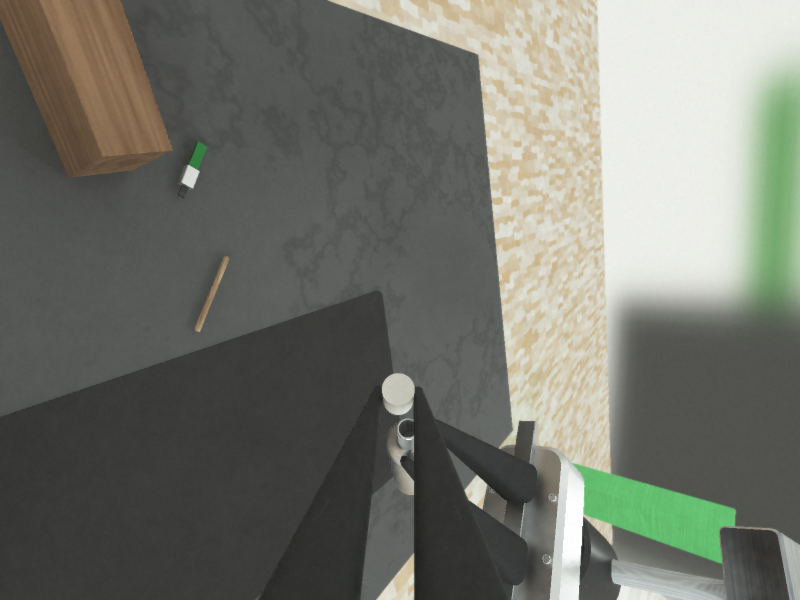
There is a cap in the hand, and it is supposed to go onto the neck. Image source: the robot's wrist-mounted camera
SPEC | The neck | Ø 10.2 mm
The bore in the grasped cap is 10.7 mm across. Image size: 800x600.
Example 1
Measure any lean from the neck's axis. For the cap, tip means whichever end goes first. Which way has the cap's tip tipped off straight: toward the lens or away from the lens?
Away from the lens, by 9°.
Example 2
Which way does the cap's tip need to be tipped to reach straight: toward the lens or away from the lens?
Toward the lens, by 9°.
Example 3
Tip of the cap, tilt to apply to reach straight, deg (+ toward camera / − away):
9°
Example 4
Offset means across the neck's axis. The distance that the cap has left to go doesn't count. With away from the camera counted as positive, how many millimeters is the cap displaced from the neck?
13.9 mm
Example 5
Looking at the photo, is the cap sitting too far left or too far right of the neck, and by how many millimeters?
Too far left, 3.0 mm
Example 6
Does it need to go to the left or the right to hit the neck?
right
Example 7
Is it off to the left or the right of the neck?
left
